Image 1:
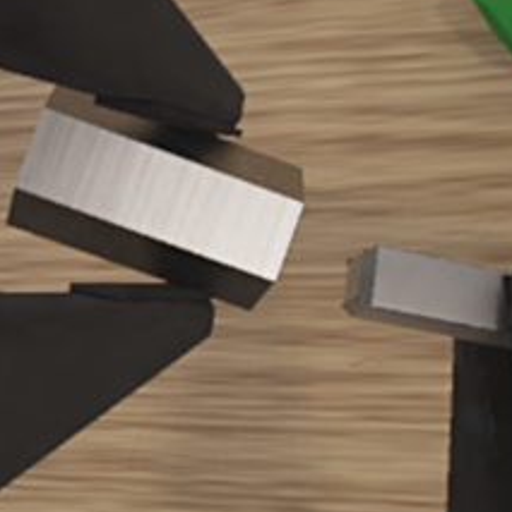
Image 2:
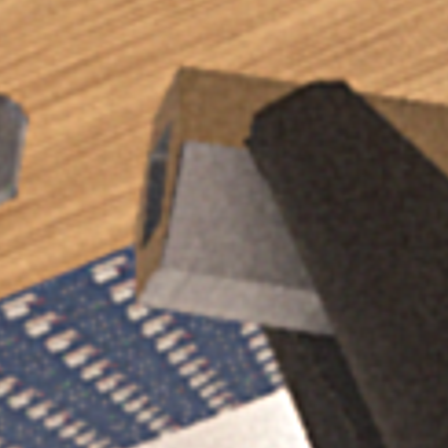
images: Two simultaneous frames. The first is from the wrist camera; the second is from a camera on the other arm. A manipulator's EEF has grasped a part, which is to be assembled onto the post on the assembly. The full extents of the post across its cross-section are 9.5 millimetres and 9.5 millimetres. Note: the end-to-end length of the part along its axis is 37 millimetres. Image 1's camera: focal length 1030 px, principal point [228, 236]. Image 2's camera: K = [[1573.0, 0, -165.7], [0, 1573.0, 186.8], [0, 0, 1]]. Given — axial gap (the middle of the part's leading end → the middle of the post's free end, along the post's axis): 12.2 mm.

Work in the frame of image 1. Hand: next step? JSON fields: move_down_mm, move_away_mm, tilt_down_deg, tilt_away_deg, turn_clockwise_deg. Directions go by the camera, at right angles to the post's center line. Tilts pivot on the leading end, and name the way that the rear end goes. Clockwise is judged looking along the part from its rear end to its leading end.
{"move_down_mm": 3.3, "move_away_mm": -0.1, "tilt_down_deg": 8, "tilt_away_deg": -3, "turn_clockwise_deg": -17}
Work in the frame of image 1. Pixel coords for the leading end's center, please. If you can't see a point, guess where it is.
[277, 240]
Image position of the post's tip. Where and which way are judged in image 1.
[352, 279]
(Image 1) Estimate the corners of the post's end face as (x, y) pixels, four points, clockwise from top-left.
[346, 259], [365, 247], [359, 300], [340, 309]
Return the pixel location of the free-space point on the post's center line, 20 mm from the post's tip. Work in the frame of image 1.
[221, 252]
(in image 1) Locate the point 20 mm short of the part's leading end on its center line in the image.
[147, 192]
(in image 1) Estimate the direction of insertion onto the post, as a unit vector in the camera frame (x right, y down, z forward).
[0.96, 0.20, 0.19]
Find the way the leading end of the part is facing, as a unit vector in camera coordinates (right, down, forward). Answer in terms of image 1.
[0.93, 0.34, 0.14]
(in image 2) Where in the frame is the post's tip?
[20, 153]
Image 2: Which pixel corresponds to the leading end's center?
[156, 185]
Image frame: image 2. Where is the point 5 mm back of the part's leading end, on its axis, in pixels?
[212, 194]
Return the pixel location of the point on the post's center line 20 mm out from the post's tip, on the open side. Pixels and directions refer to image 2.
[249, 186]
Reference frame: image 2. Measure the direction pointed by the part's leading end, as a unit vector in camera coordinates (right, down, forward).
[-0.99, -0.15, 0.05]
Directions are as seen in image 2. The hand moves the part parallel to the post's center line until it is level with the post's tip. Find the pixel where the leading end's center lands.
[21, 166]
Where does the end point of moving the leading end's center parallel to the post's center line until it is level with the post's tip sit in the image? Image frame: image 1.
[357, 256]
